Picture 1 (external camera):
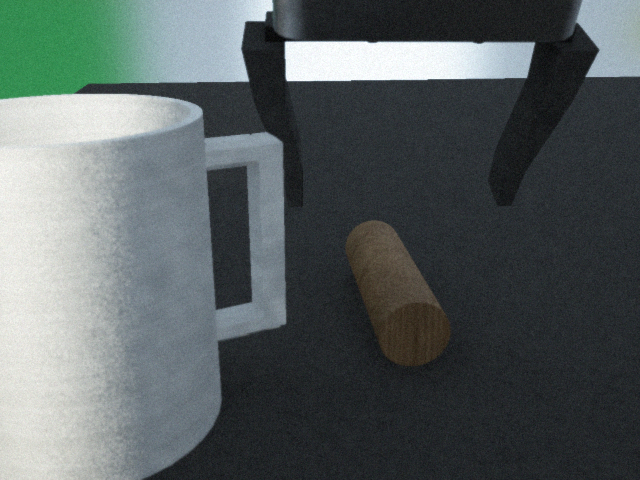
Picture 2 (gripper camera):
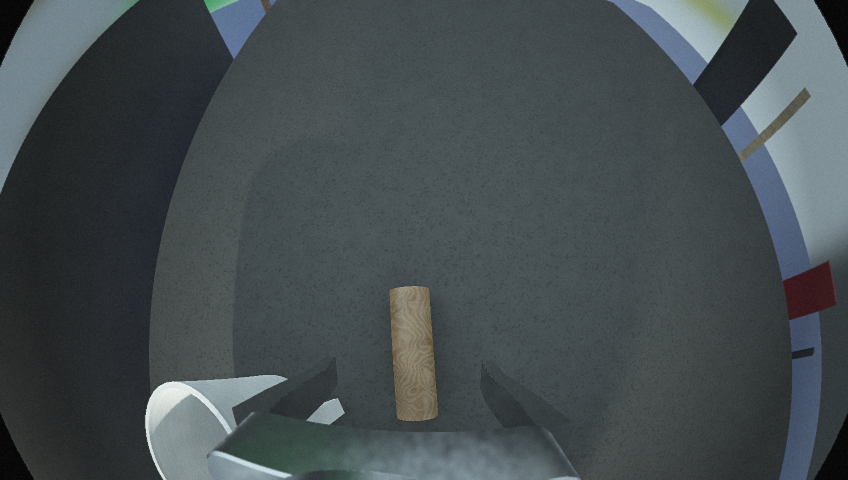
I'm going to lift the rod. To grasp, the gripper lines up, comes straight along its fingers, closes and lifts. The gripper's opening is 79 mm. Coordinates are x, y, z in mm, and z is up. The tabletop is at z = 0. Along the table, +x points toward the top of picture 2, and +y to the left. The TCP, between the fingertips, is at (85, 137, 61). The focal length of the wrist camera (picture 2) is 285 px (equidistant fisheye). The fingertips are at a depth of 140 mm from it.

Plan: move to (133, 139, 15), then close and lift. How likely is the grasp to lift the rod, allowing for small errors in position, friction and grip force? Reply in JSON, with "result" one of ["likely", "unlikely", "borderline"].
{"result": "likely"}

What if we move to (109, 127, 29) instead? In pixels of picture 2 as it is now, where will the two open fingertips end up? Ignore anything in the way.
(366, 332) and (485, 333)

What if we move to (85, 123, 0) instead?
(379, 365) and (484, 365)

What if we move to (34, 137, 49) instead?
(343, 448) and (476, 452)

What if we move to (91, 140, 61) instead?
(331, 360) and (474, 365)
